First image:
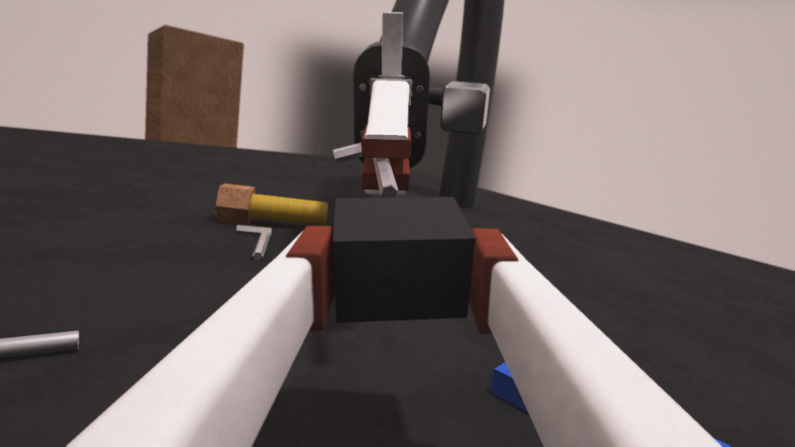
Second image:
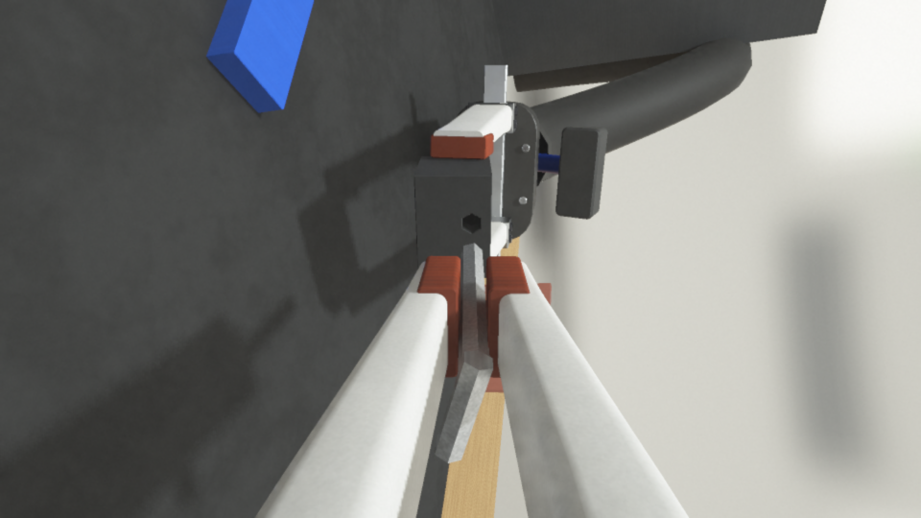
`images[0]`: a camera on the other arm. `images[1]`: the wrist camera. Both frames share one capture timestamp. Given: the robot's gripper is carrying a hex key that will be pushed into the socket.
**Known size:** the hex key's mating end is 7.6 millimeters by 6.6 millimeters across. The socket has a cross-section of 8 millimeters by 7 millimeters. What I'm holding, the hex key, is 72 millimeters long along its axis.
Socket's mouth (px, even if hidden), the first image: (400, 216)
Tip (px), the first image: (389, 192)
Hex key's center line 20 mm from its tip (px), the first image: (385, 176)
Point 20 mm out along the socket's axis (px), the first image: (395, 195)
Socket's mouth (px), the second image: (471, 223)
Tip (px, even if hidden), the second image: (471, 252)
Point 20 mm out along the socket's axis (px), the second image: (471, 242)
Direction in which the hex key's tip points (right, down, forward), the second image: [0.01, -0.41, 0.91]
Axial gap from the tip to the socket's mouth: 23 mm
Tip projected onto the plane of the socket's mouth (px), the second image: (471, 229)
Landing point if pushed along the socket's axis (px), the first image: (394, 216)
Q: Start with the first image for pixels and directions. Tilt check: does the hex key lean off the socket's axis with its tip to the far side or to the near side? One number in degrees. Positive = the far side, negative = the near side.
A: 0.7
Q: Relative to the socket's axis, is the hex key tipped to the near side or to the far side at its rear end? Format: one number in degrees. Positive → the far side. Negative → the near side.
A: -0.7
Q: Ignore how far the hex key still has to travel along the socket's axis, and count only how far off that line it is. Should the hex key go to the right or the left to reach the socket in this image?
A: The right
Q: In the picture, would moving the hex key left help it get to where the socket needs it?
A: No
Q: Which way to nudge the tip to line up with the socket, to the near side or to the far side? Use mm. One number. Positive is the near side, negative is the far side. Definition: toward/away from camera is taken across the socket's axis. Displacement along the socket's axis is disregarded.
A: 0
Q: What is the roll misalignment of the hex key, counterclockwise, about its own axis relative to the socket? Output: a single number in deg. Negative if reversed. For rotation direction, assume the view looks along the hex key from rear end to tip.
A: -14.9
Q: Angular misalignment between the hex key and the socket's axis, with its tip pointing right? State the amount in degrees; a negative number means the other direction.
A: 0.7
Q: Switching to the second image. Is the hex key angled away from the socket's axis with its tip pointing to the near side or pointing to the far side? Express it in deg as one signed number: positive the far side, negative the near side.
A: -0.9
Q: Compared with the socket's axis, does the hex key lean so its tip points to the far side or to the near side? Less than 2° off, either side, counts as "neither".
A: neither
